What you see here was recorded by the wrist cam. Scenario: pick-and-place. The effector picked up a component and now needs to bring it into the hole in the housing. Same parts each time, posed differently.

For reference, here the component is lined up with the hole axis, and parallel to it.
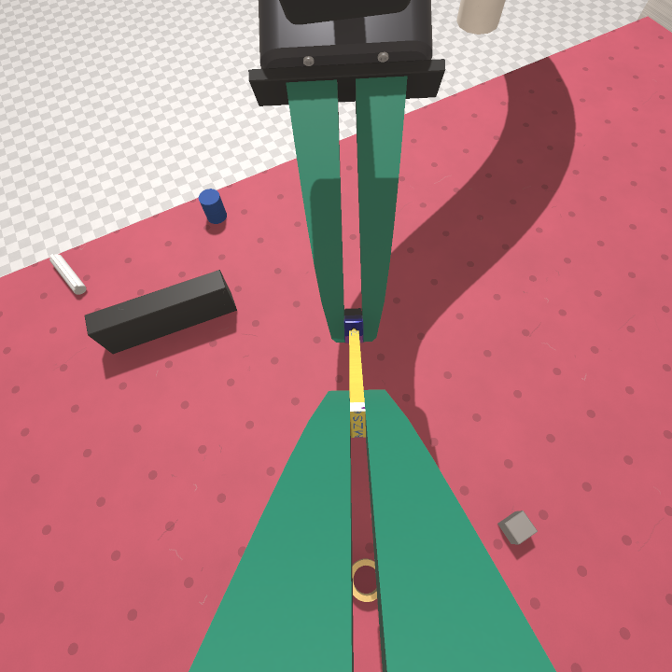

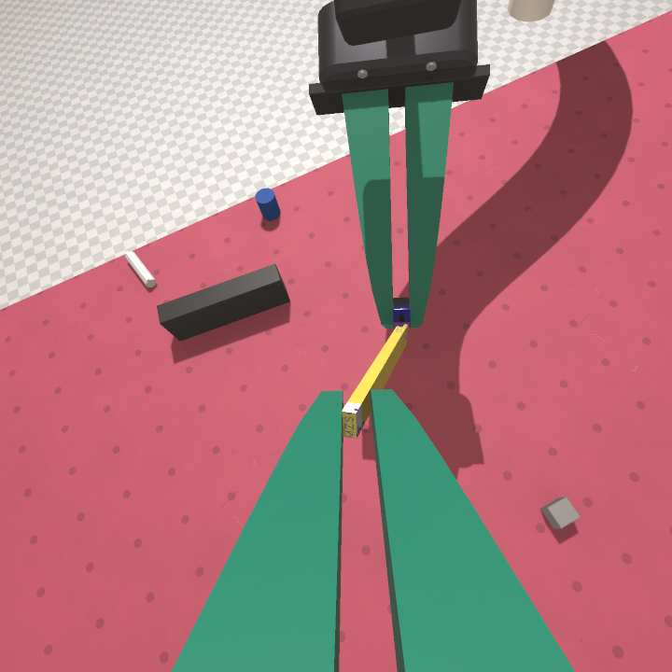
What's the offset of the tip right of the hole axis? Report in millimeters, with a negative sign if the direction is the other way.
2
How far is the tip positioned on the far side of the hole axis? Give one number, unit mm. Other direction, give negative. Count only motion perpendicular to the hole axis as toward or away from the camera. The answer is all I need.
-4
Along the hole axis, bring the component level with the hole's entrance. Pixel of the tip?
[404, 311]

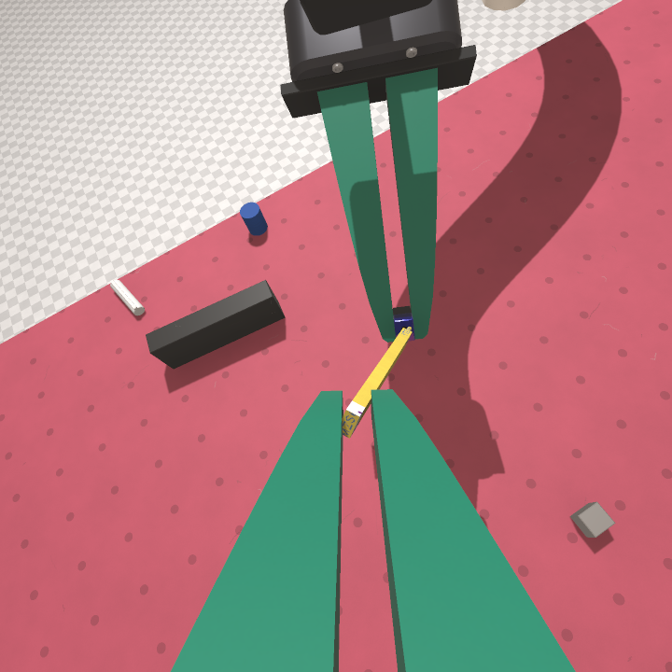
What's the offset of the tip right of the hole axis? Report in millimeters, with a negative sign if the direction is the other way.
2
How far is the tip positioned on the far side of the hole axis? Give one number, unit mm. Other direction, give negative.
-2
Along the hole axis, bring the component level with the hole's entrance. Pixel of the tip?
[408, 327]

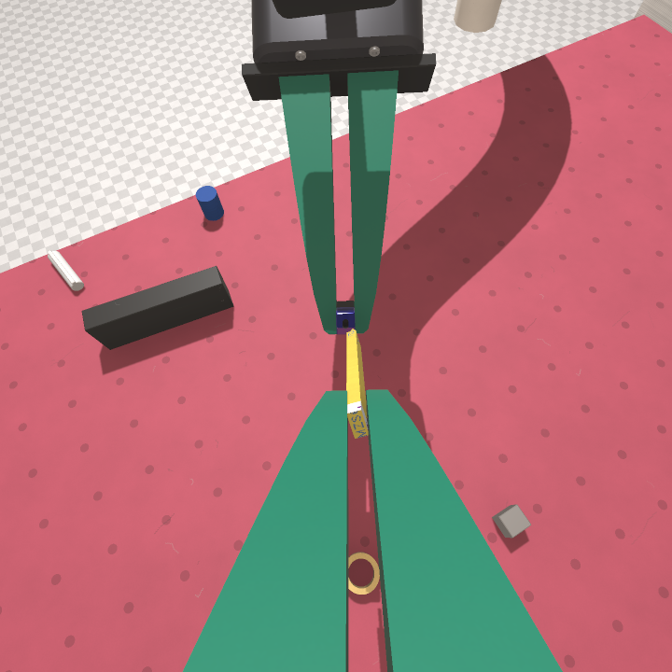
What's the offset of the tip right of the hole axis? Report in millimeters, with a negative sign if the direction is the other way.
4
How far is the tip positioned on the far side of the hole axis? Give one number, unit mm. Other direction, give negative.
3
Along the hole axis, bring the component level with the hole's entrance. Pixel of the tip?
[353, 330]

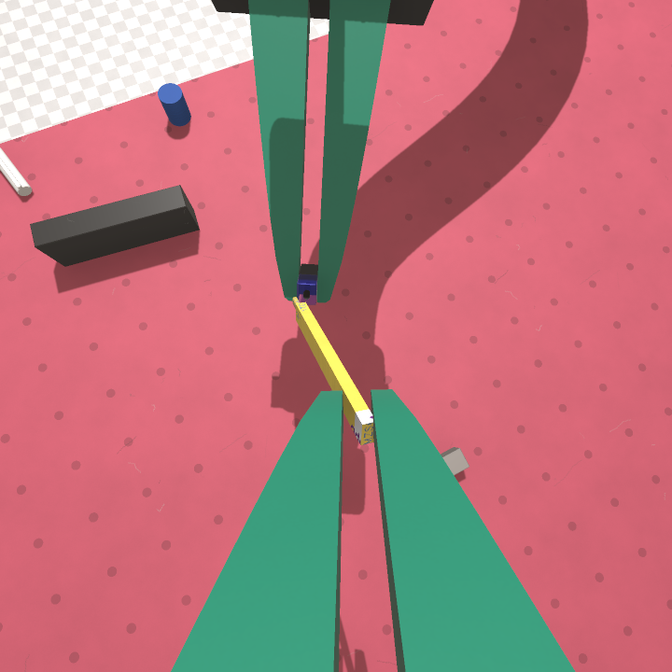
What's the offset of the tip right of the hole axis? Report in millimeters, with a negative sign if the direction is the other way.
-5
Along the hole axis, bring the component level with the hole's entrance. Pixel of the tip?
[296, 293]

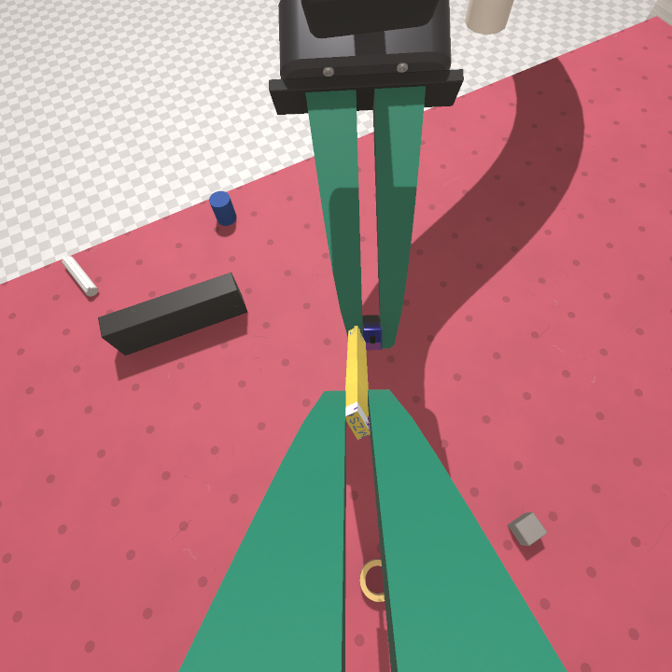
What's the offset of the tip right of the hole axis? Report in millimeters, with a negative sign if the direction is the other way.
-7
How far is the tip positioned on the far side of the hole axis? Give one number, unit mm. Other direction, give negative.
-7
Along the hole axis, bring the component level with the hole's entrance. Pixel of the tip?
[356, 327]

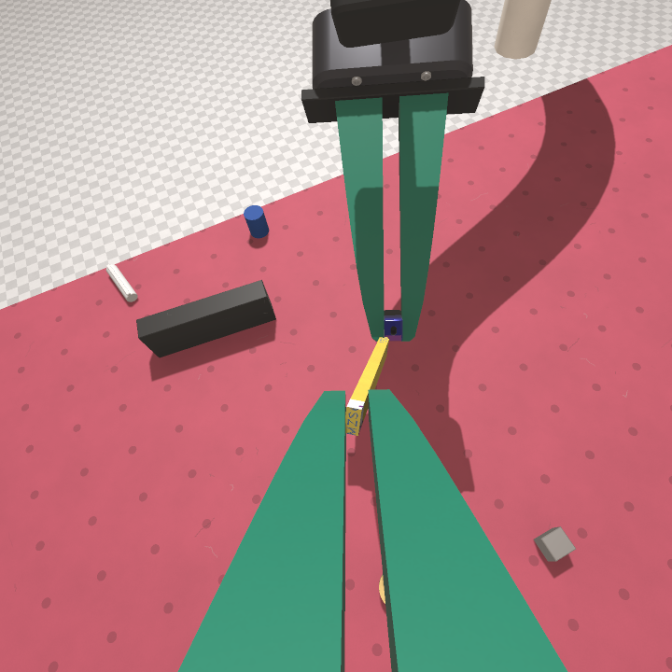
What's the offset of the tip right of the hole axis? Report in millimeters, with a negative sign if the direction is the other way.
-4
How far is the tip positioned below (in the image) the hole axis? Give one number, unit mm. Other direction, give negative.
2
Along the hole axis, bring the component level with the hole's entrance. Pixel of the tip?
[385, 334]

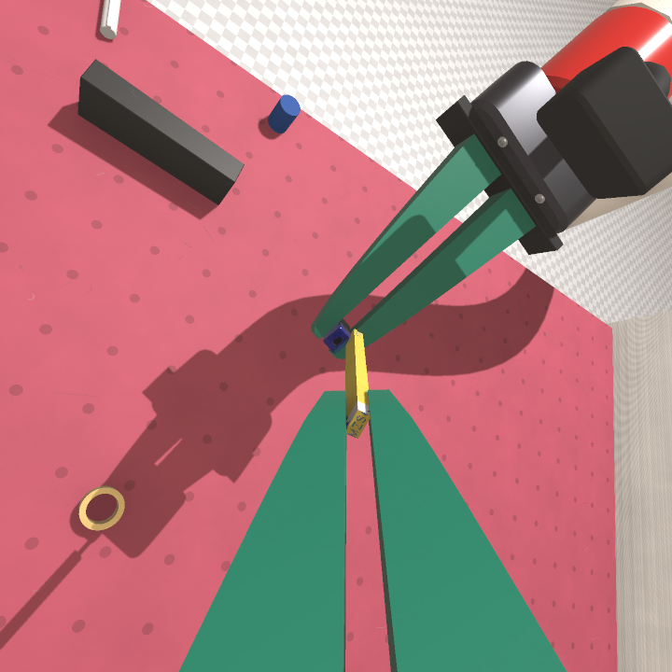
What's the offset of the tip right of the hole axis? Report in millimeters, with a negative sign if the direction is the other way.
8
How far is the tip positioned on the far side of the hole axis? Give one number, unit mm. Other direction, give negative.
-3
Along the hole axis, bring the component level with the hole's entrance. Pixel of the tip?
[353, 332]
